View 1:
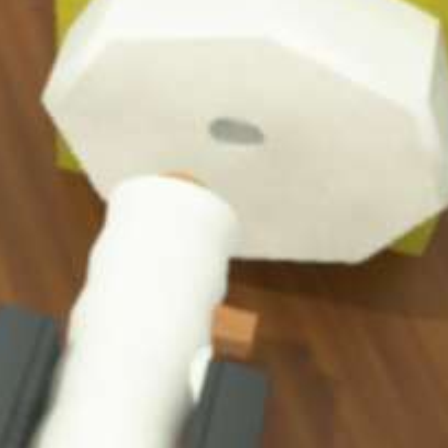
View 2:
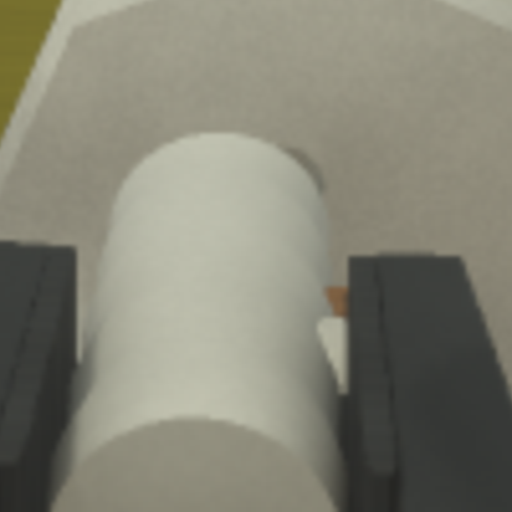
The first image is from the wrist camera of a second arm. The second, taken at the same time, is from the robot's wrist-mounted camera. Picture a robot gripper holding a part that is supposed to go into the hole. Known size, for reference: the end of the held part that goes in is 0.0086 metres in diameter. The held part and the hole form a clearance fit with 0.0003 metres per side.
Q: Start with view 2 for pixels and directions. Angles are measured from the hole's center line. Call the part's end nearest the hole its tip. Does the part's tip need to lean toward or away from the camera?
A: It needs to lean toward the camera.
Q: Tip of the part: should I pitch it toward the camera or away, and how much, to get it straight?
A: Toward, 2°
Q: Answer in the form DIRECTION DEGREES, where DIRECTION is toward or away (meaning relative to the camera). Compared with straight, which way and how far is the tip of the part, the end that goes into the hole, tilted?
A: away 2
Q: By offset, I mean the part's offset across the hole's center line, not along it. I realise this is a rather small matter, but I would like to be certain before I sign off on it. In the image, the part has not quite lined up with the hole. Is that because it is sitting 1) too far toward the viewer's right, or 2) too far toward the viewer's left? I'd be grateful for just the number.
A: 2
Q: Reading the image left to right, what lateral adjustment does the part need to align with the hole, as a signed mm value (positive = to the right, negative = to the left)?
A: +5.7 mm
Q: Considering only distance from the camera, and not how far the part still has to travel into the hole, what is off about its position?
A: It is too close to the camera
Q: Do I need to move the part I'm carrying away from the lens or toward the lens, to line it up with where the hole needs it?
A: I need to move it away from the lens.
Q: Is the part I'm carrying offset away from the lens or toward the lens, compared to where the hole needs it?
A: It's offset toward the lens.
